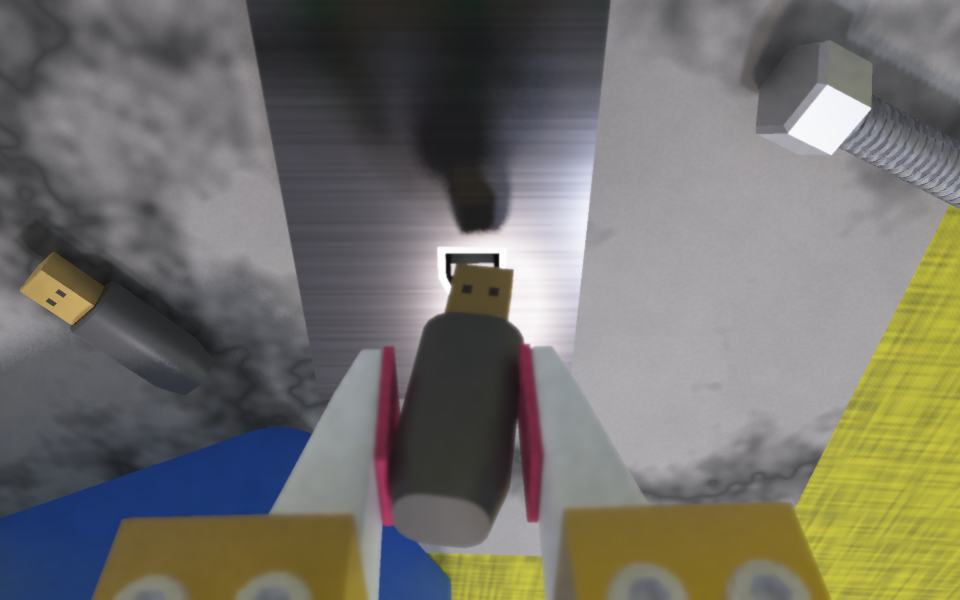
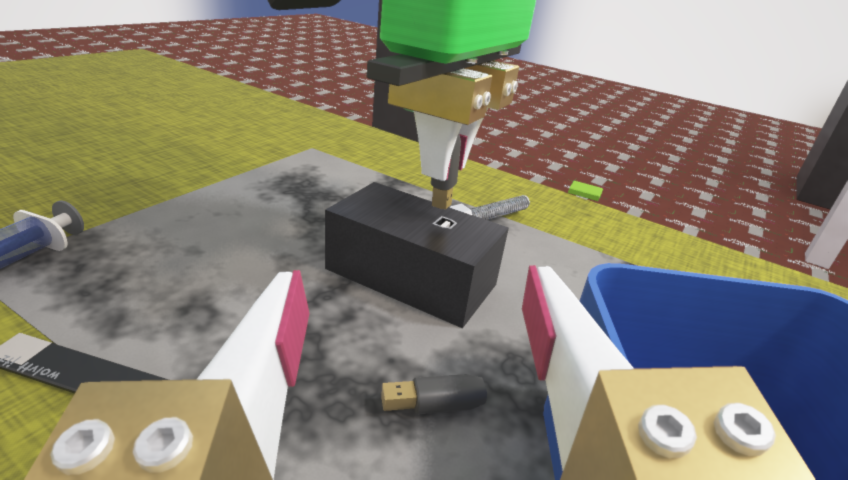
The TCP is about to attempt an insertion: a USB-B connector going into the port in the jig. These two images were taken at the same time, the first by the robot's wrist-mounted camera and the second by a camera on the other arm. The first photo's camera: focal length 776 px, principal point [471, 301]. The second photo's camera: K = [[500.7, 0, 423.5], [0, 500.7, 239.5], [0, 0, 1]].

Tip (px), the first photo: [484, 285]
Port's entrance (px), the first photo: [472, 272]
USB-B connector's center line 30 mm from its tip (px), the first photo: [453, 452]
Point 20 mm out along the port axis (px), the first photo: [472, 365]
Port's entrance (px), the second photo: [445, 222]
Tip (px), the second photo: [442, 204]
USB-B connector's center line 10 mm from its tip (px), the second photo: [443, 187]
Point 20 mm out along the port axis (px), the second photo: [450, 185]
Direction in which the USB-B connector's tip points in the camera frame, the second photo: [-0.04, 0.80, 0.60]
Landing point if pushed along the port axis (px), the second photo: [440, 219]
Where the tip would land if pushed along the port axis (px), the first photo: [483, 252]

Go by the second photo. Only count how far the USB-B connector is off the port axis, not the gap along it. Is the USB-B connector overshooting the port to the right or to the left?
left

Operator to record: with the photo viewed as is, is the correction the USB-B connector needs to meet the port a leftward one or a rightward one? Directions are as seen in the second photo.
Rightward

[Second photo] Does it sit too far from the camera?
Yes.

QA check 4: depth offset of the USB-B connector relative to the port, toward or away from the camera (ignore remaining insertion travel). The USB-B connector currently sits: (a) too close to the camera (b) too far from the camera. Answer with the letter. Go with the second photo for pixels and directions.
b

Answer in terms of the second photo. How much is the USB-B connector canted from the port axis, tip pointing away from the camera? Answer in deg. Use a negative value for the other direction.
6.5

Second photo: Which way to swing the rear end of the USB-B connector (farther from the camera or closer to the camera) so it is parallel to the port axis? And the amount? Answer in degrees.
Farther, 6.5 degrees

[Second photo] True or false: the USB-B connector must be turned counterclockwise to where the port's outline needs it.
True

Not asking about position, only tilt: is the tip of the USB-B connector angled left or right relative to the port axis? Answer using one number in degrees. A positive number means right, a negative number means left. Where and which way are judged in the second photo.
2.9

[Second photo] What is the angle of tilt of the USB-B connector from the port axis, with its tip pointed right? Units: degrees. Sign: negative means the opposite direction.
2.9

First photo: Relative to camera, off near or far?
Near

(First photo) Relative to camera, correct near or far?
Far
